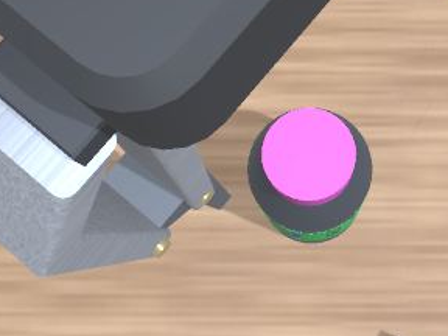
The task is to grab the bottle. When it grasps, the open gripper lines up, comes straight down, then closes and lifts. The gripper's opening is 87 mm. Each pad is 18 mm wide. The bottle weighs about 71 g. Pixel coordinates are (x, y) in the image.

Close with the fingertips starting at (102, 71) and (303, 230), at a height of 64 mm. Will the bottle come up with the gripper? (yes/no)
no
